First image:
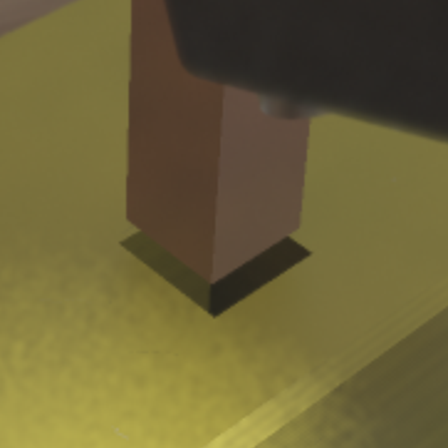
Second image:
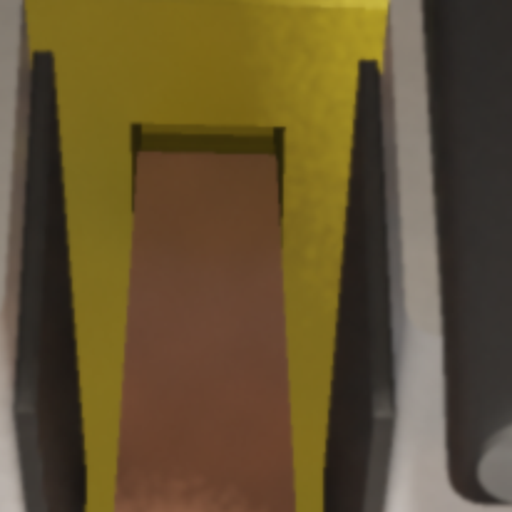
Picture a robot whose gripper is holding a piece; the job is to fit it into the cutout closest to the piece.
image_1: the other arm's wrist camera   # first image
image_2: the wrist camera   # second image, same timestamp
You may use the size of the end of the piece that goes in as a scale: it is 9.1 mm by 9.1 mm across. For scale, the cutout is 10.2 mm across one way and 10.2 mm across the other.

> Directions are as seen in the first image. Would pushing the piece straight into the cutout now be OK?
Yes. It's lined up and straight, so guide it straight in.
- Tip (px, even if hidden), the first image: (212, 228)
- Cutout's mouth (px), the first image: (215, 248)
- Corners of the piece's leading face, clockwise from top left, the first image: (135, 224), (212, 178), (289, 232), (211, 282)
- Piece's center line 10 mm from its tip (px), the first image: (218, 121)
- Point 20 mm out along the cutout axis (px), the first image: (229, 26)
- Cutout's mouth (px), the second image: (207, 198)
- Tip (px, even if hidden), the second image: (206, 215)
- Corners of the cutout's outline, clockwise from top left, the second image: (130, 123), (285, 126), (281, 270), (133, 267)
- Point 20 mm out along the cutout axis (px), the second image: (207, 338)
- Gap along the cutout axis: 1.5 mm
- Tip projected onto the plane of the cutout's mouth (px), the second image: (206, 205)
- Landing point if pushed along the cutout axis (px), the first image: (211, 244)
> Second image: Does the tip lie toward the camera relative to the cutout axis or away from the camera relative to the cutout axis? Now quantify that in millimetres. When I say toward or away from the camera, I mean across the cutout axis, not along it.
0.5 mm away
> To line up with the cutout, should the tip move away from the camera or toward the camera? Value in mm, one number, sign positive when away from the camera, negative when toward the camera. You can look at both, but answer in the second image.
-0.5
